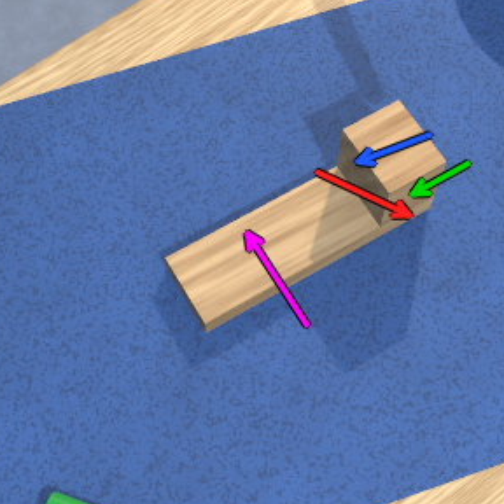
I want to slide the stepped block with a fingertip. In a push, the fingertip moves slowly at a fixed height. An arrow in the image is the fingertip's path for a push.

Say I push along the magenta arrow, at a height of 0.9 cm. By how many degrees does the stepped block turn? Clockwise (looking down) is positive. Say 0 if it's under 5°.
29
